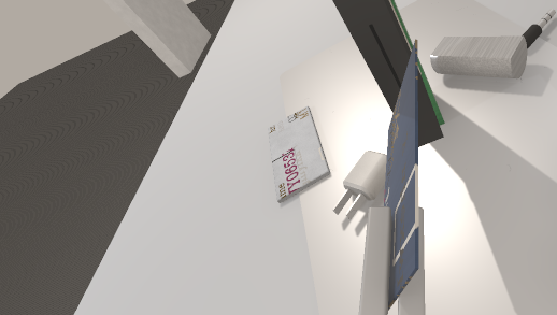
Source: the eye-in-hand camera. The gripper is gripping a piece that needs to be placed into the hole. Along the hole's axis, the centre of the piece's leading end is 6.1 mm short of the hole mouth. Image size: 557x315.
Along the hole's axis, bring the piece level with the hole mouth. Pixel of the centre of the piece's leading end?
(399, 82)

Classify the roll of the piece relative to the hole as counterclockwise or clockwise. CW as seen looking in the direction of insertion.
clockwise

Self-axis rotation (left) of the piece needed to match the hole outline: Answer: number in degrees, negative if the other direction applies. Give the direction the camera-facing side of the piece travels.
33

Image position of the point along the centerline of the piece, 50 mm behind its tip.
(397, 190)

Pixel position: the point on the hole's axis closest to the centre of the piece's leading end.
(398, 85)

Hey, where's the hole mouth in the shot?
(396, 78)

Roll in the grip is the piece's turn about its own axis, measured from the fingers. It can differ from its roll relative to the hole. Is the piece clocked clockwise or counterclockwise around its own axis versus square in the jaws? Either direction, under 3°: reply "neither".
clockwise

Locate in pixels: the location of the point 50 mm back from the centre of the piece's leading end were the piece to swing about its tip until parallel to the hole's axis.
(423, 172)

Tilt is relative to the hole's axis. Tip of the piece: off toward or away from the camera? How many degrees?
Toward, 8°

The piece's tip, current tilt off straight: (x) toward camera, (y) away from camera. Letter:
x

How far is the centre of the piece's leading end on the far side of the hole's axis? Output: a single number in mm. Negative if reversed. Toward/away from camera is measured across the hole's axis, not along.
2

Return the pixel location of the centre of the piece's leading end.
(401, 89)

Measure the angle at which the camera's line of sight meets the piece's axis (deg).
44°
